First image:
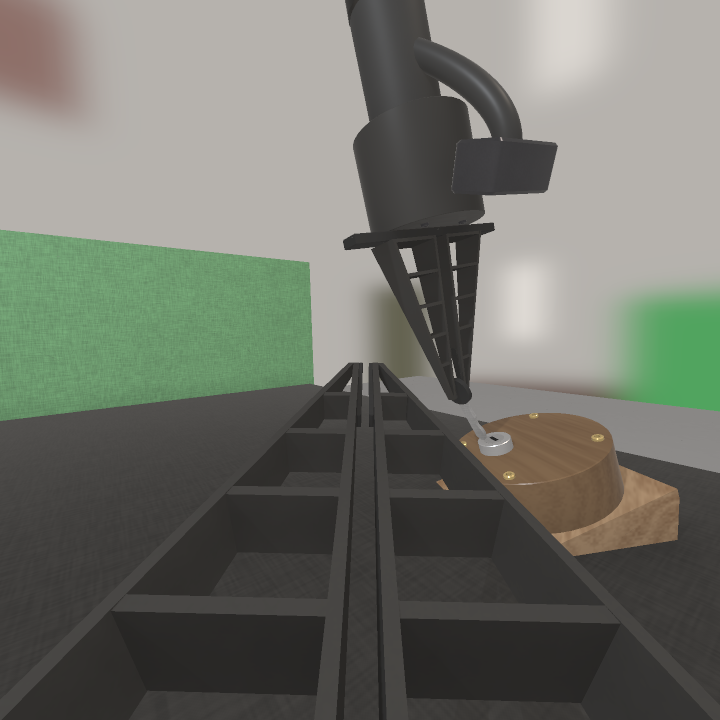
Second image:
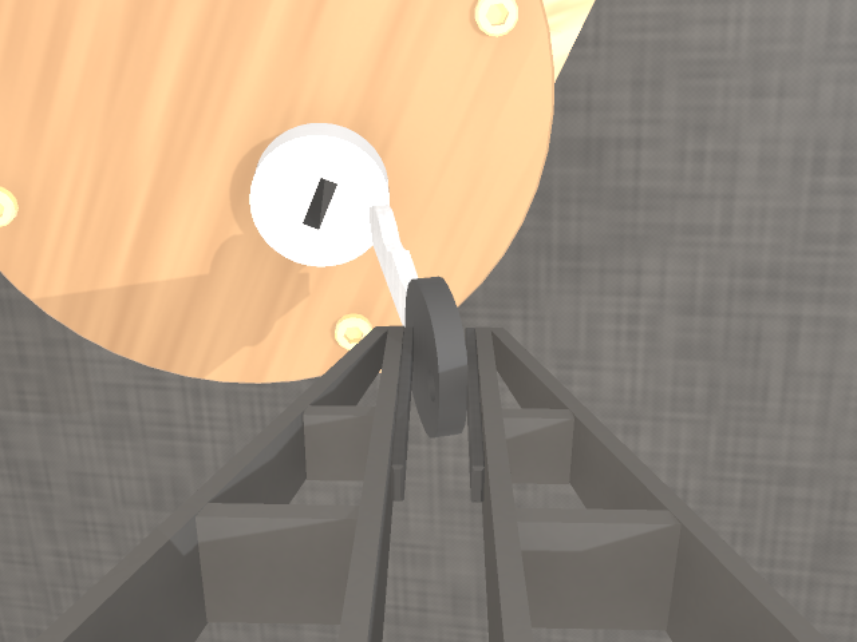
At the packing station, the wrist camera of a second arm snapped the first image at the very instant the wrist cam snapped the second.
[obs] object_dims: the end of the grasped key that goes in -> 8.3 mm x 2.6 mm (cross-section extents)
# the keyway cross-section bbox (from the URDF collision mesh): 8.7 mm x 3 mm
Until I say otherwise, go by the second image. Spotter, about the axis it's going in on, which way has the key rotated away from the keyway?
Counterclockwise
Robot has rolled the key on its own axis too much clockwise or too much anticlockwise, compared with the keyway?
anticlockwise
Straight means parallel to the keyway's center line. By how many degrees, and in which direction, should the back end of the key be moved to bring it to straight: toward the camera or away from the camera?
7°, toward the camera
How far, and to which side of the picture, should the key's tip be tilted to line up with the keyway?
10° to the right
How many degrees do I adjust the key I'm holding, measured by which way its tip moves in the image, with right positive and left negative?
10°
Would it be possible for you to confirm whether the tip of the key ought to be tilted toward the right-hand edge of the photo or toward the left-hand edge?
It ought to be tilted toward the right-hand edge.
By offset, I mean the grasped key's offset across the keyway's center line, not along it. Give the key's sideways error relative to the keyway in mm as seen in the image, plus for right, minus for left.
+9 mm
